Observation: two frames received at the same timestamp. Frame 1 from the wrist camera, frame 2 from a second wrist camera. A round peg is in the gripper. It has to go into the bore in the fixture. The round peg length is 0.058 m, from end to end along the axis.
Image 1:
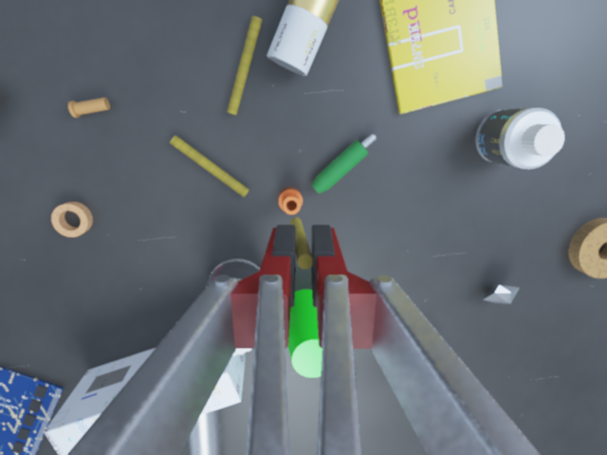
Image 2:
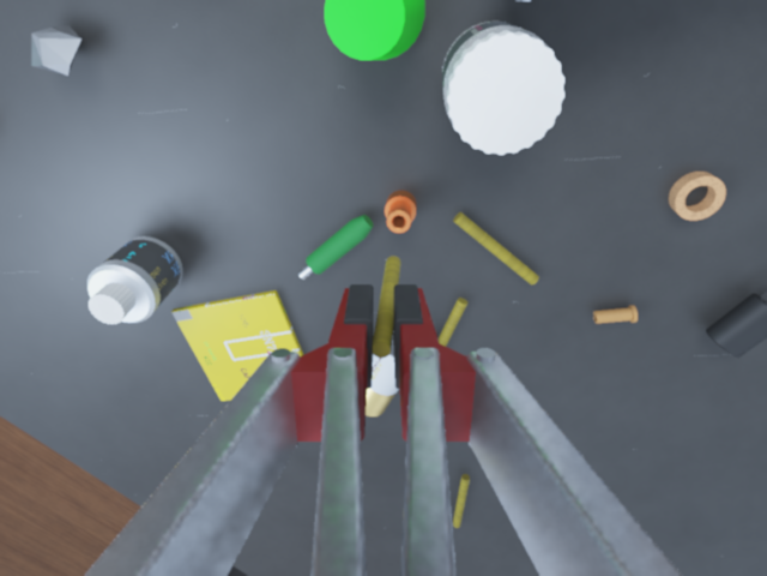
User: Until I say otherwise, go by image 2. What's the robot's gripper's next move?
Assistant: It's lined up and straight, so guide it straight in.
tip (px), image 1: (295, 222)
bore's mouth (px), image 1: (291, 205)
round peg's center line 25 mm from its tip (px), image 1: (299, 236)
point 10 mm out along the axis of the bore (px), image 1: (292, 209)
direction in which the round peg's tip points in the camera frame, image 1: [-0.08, -0.27, 0.96]
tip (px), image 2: (393, 262)
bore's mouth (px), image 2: (398, 222)
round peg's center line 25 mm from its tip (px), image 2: (388, 294)
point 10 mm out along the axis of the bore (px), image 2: (397, 230)
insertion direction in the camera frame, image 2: [0.08, -0.52, 0.85]
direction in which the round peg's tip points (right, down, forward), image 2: [0.08, -0.52, 0.85]
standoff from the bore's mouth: 41.4 mm
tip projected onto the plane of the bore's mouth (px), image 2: (399, 222)
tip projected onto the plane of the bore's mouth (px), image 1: (291, 205)
